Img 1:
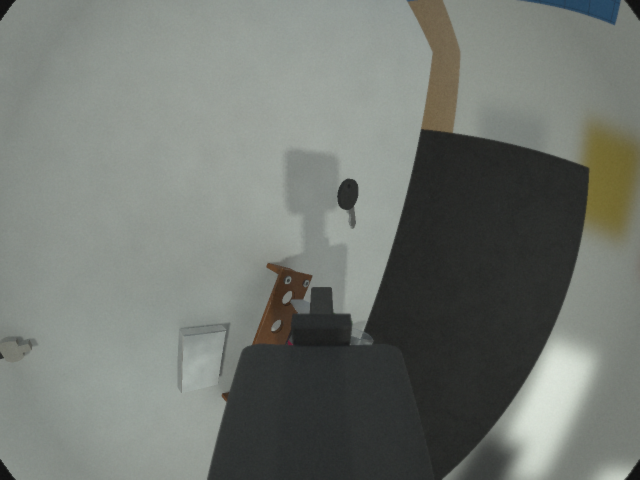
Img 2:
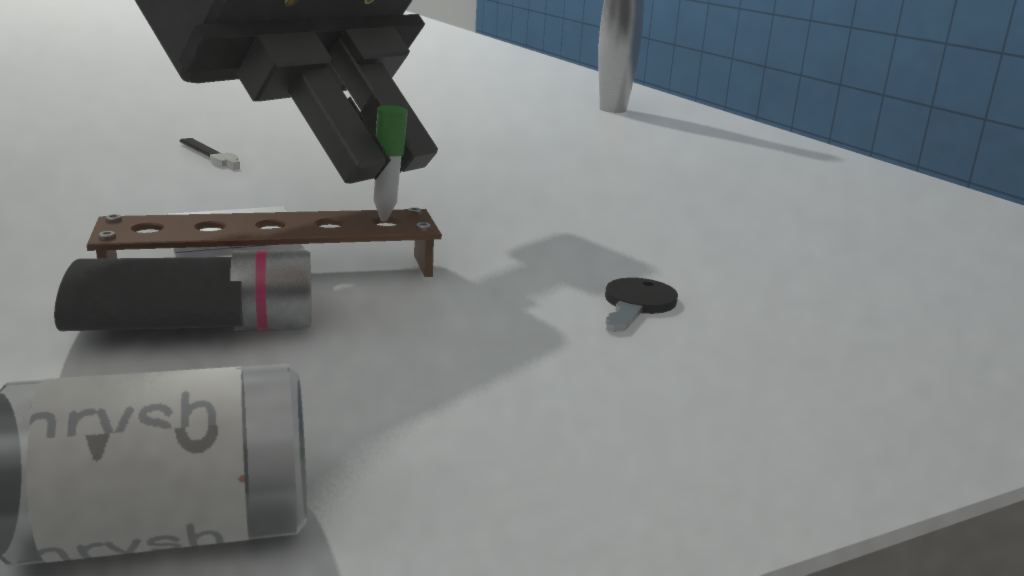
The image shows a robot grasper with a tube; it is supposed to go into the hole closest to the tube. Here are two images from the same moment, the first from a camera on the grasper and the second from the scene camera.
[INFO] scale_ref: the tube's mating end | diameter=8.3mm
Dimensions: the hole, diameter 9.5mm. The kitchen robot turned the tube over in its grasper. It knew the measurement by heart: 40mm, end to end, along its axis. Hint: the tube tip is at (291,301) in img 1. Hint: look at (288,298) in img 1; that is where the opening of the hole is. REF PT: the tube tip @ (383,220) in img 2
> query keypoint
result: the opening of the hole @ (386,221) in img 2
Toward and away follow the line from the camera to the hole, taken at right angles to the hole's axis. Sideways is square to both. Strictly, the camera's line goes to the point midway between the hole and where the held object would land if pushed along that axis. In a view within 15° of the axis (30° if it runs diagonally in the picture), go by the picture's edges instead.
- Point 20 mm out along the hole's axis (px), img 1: (313,313)
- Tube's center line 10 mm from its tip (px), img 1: (304,307)
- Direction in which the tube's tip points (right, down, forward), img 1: [-0.80, -0.24, 0.54]
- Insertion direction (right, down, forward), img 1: [-0.75, -0.28, 0.60]
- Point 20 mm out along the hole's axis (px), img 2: (387,166)
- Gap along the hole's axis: 1.0 mm
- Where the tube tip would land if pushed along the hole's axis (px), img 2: (383,223)
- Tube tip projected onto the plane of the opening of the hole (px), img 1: (290,300)

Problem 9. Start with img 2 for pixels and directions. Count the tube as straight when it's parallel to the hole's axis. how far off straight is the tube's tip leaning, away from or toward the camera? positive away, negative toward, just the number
+3°

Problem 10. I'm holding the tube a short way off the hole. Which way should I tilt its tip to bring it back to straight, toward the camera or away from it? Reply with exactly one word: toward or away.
toward

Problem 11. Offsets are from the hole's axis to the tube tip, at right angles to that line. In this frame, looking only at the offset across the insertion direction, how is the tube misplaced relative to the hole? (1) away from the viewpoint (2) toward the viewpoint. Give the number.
2

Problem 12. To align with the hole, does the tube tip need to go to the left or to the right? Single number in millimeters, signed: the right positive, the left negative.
1.0

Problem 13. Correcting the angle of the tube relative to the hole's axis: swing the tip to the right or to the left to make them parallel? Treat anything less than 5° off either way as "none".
none

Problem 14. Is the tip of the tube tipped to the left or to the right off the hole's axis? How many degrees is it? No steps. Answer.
4° left
